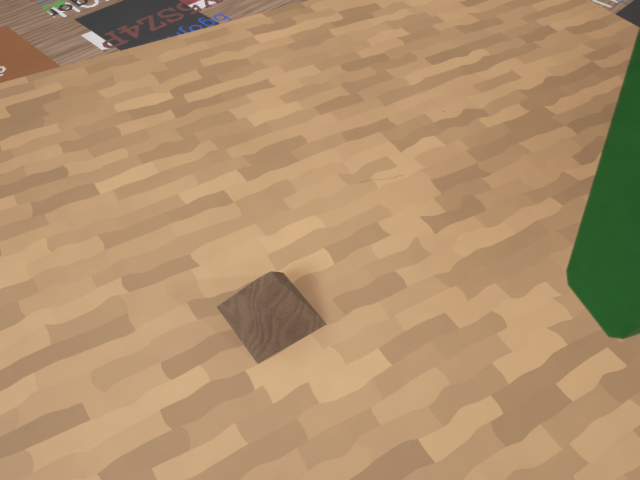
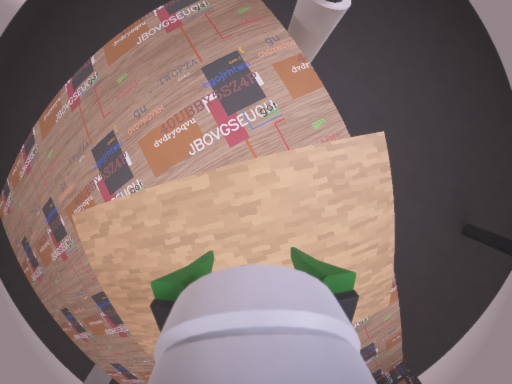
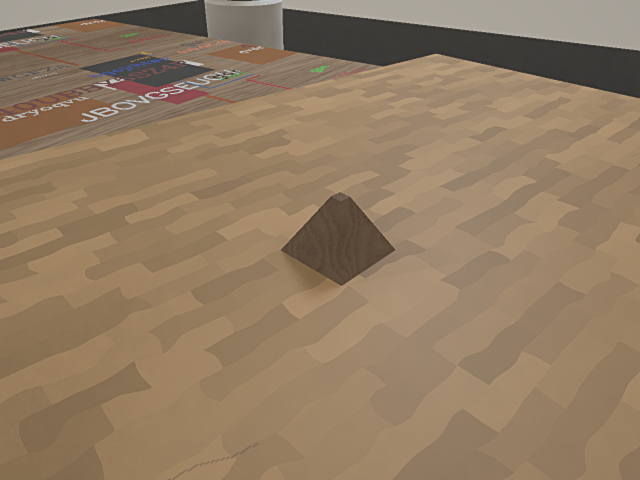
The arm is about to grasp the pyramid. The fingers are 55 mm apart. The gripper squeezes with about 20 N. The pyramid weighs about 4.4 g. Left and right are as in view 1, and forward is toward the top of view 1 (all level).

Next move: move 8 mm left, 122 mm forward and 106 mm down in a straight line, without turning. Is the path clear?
Yes.
